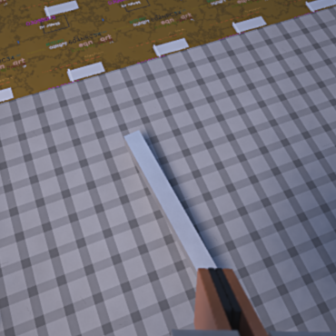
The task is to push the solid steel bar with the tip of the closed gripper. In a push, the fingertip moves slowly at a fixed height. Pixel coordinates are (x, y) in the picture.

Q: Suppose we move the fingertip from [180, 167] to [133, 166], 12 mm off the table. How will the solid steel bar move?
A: It slides, and turns counterclockwise by about 20° (seen from above).
